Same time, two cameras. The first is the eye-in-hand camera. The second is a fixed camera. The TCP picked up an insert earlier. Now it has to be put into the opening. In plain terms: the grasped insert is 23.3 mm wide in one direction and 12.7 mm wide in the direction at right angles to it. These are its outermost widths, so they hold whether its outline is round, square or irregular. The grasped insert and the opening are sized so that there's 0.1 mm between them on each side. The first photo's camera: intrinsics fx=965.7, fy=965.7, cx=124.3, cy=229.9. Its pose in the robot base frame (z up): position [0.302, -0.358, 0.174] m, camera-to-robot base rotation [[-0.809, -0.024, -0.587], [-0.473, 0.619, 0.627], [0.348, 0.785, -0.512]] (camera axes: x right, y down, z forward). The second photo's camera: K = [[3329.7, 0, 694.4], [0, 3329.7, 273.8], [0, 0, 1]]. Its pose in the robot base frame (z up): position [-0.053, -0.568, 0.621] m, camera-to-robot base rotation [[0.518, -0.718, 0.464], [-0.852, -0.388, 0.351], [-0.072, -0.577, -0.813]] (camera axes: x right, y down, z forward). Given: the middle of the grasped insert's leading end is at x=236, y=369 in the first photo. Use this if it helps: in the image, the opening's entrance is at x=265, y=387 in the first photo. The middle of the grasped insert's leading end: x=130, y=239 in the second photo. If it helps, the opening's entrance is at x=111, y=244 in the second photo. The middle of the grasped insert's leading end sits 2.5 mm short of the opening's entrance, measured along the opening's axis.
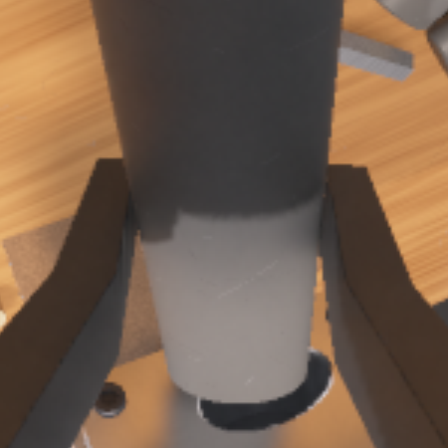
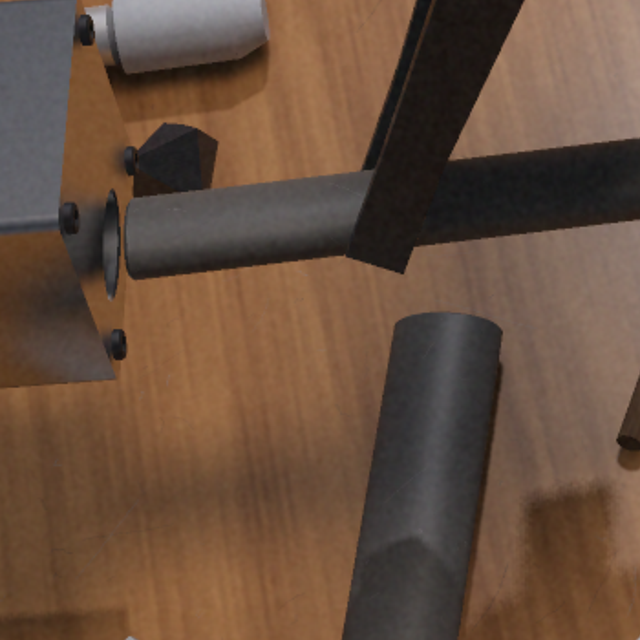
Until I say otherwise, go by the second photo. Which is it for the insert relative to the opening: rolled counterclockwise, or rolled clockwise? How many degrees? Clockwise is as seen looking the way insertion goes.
clockwise, 25°
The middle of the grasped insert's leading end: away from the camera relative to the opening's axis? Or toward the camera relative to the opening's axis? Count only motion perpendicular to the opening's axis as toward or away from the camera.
away
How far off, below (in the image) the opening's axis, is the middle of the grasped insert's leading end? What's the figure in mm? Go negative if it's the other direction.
-1
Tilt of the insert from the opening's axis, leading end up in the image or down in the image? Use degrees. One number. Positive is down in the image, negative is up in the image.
2
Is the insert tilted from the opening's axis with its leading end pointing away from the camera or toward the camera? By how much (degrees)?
toward, 3°
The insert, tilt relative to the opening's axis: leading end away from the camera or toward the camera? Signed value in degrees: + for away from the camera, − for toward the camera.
-3
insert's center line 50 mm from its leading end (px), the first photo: x=227, y=210
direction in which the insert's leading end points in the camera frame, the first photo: [0.12, 0.52, 0.85]
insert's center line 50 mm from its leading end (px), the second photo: x=390, y=208
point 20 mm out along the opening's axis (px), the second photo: x=216, y=236
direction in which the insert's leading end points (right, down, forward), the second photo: [-0.99, 0.12, -0.02]
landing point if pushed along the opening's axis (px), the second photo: x=117, y=240
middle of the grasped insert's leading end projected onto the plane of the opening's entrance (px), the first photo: x=236, y=375
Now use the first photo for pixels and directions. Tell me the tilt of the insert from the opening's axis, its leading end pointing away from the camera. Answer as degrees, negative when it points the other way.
1
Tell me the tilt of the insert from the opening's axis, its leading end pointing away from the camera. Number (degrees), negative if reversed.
1
